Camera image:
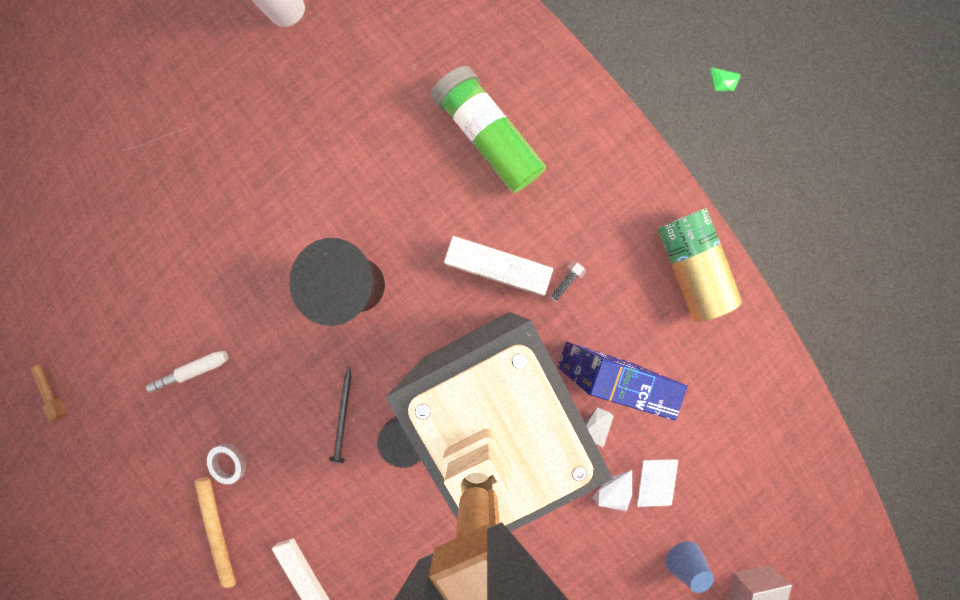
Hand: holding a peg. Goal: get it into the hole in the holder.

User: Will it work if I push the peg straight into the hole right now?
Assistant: Yes. It's lined up and straight, so slide it straight in.
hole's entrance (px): (476, 487)
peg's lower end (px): (476, 502)
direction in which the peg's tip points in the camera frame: [0.00, 0.00, 1.00]
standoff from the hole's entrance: 11 mm
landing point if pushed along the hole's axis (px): (476, 488)
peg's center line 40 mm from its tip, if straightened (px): (474, 576)
